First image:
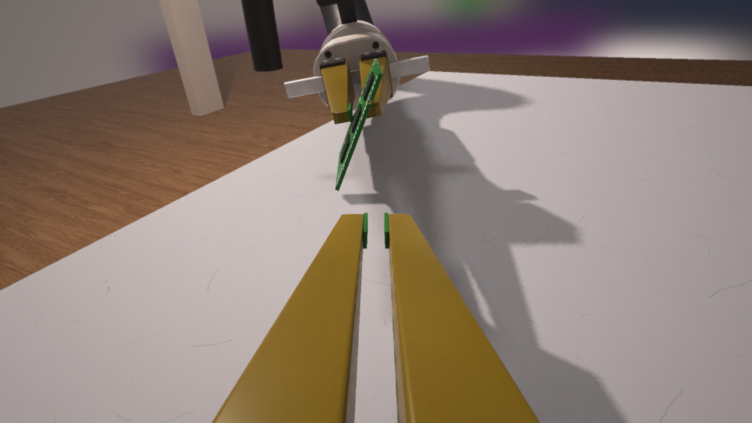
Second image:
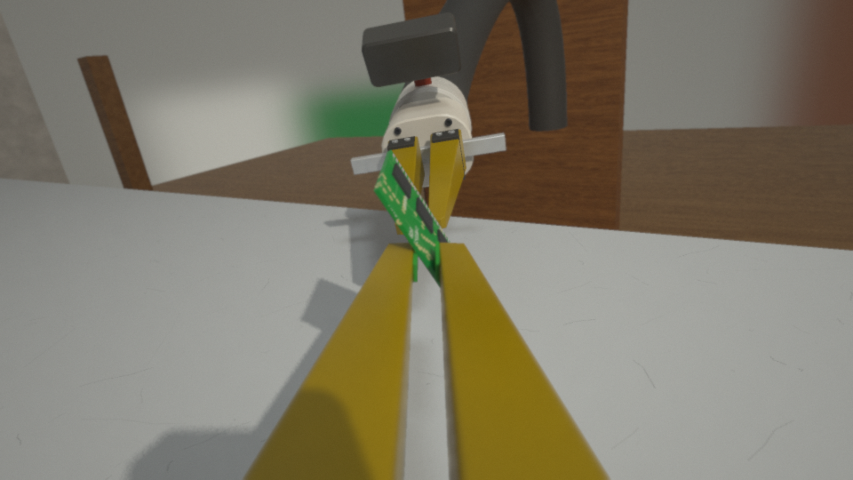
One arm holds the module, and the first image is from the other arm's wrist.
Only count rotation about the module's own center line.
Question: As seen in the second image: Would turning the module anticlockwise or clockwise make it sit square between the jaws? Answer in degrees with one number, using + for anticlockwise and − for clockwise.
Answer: -31
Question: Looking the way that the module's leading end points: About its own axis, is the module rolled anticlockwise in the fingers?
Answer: Yes
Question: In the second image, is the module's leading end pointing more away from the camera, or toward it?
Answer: Away
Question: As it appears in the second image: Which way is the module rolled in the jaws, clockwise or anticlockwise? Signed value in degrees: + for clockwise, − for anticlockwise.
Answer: -31
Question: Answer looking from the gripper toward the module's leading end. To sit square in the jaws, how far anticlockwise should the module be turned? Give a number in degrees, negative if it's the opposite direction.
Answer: -31
